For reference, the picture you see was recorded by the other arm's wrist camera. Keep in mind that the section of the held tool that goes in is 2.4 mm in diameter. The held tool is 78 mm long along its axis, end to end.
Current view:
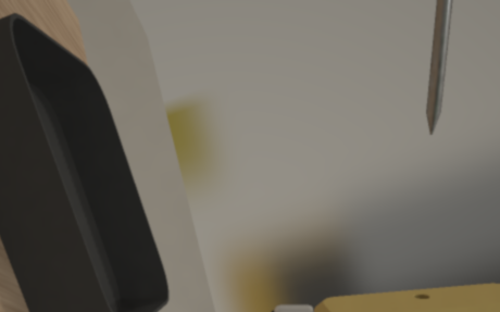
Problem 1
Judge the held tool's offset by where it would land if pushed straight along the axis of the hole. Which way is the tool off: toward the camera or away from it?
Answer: Away from the camera, 1.2 mm.
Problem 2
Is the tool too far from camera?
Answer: Yes
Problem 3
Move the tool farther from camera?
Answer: No
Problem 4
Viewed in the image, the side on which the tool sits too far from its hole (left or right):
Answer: Left
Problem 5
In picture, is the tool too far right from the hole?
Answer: No
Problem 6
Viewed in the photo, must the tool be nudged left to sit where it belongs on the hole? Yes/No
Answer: No
